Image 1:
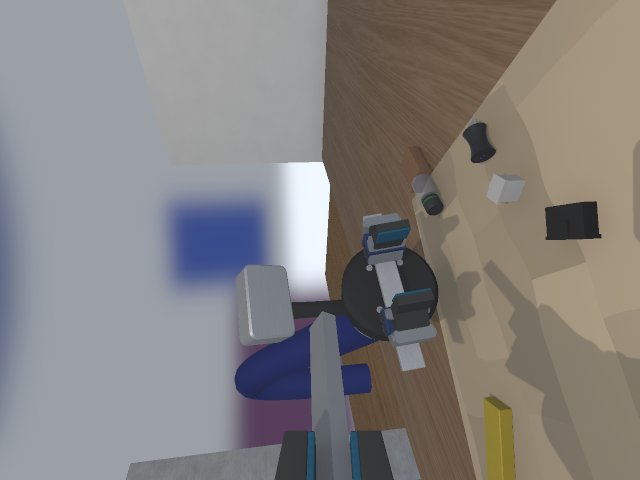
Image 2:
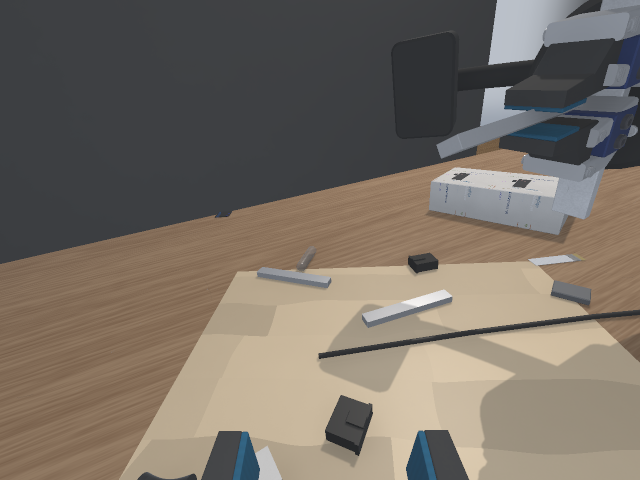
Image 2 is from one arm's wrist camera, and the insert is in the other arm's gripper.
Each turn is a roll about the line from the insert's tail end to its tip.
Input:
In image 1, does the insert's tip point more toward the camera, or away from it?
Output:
away
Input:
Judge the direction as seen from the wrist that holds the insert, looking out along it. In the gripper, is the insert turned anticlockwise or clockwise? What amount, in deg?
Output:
clockwise, 29°
